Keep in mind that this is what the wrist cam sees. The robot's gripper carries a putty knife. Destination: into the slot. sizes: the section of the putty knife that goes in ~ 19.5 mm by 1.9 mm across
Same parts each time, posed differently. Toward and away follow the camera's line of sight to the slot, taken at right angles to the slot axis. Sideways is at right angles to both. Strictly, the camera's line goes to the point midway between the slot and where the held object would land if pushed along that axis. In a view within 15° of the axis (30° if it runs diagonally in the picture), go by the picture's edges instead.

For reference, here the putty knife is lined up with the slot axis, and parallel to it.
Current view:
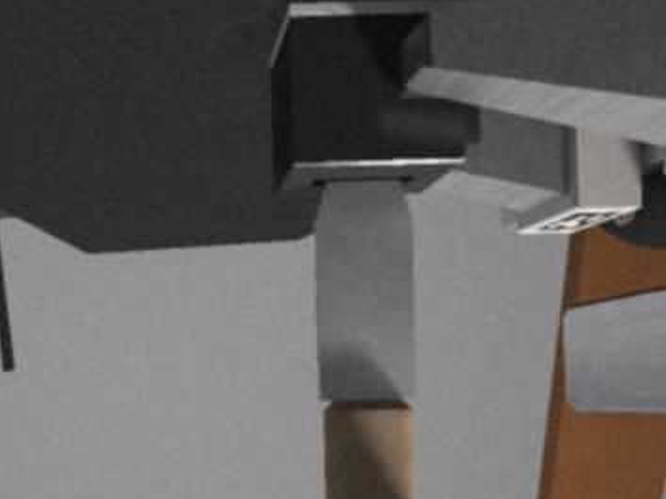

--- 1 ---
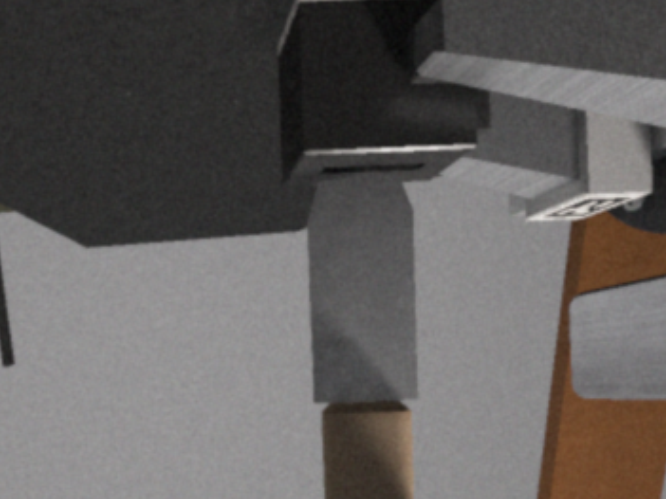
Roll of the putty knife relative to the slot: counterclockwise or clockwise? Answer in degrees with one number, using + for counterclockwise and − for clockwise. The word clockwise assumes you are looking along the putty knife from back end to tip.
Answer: 14
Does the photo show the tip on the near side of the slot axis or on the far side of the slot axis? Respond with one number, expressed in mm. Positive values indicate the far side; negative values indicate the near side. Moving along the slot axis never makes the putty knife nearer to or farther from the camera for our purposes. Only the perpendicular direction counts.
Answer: -3.7
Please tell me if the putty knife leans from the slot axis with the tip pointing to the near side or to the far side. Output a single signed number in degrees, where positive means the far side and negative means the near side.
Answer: -1

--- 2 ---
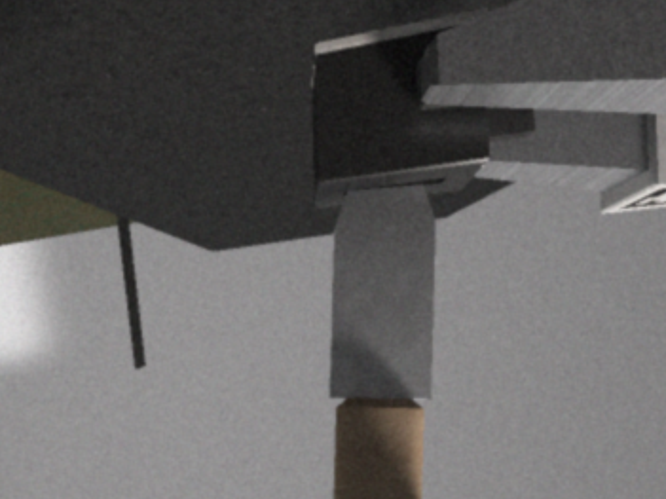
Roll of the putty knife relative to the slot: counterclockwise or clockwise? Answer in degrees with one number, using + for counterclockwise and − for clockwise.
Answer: 0
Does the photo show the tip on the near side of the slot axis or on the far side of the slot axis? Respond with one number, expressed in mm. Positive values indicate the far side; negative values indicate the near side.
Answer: -7.4
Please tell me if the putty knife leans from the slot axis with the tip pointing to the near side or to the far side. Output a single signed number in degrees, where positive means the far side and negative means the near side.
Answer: 4

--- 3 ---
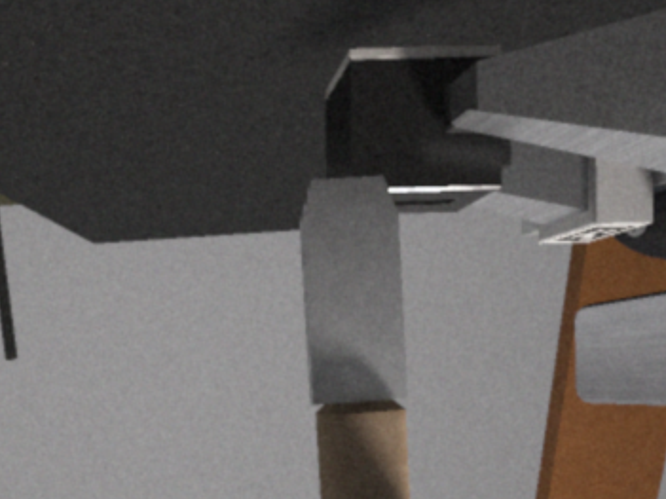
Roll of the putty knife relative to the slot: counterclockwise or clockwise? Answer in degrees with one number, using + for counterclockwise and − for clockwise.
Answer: -2
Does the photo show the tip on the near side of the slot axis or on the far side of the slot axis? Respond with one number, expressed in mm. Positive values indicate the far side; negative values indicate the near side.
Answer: -23.0
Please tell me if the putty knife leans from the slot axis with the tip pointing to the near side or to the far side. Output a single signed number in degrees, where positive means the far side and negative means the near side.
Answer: -1

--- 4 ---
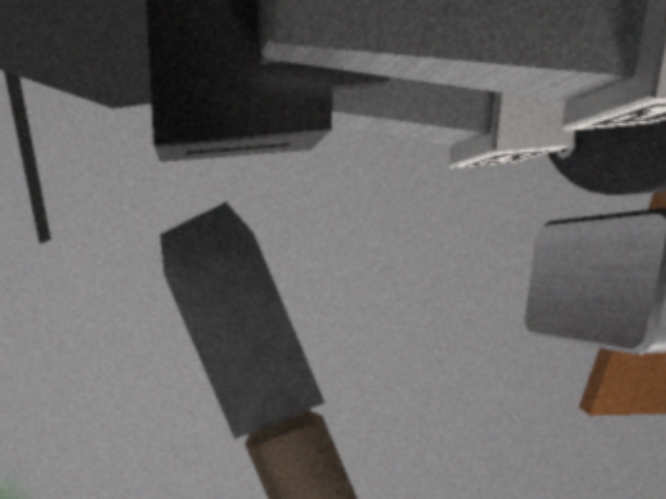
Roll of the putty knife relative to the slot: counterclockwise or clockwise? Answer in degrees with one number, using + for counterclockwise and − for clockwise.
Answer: 0
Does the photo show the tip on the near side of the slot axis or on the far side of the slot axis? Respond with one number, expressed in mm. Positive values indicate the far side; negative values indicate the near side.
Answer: -4.3
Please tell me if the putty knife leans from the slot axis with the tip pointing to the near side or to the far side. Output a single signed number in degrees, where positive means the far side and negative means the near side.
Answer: 11

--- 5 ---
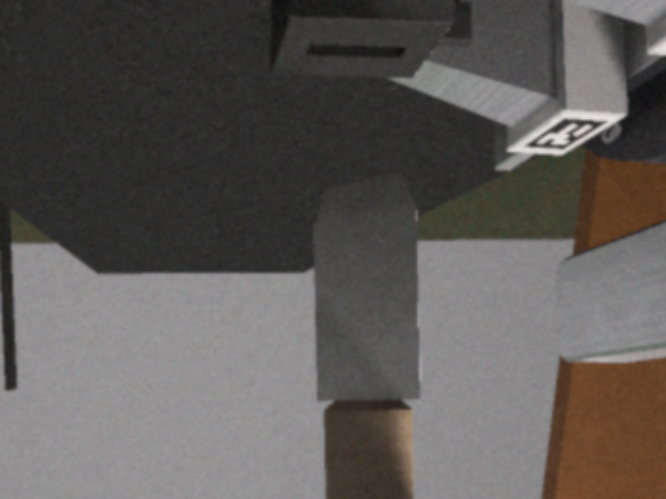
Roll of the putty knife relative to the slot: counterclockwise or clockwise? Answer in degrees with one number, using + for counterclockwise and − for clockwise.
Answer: 32
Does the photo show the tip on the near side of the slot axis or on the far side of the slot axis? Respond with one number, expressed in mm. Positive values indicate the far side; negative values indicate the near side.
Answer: -1.7
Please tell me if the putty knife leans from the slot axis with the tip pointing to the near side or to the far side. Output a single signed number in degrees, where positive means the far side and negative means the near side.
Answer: -5

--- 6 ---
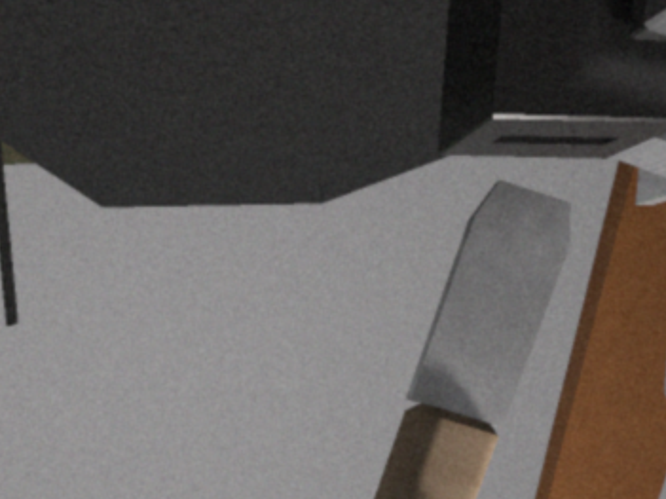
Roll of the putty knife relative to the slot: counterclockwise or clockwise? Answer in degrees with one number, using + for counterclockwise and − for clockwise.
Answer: 0
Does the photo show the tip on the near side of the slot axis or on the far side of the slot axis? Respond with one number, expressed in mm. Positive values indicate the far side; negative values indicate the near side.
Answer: 6.9
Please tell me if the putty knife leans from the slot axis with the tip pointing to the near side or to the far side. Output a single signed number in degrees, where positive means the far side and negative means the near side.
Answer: 10

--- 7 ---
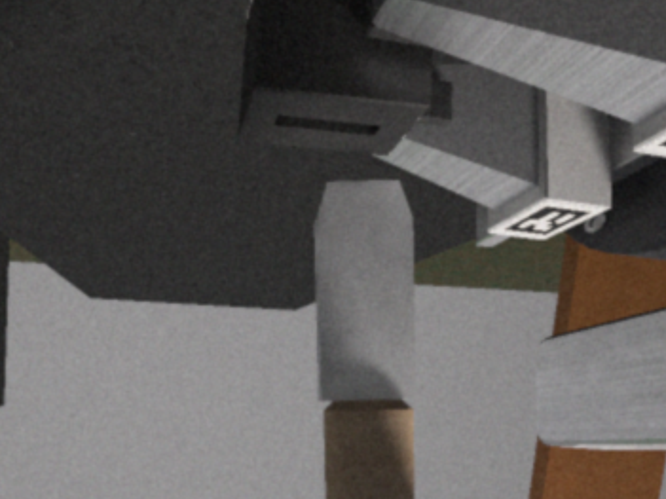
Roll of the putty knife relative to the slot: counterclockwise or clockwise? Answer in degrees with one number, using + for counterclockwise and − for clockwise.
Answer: 1
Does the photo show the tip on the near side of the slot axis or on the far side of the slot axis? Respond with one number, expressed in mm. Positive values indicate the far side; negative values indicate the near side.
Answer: 7.2
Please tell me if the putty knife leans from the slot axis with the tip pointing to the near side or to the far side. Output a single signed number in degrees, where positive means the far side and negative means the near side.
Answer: -9
